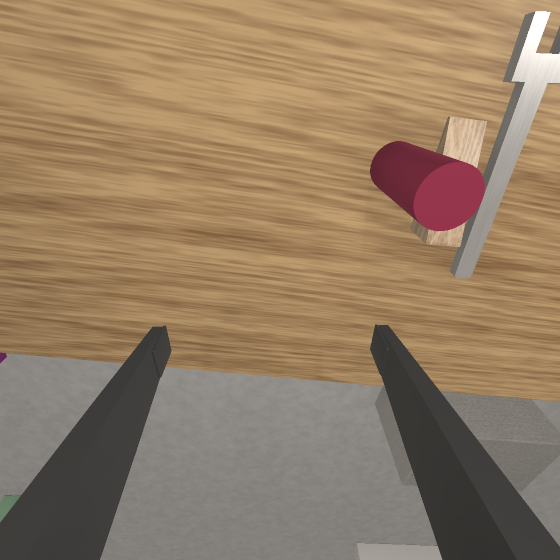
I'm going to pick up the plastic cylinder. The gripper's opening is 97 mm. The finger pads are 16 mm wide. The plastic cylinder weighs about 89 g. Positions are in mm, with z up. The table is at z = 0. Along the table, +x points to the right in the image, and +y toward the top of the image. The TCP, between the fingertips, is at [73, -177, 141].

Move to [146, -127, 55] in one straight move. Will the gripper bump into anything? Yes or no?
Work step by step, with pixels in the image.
Path of the gripper's tip: [271, 337] to [383, 186]
Height above the table: 141 mm to 55 mm
After 76 mm, a finger hits the plastic cylinder at [433, 230].
Answer: Yes
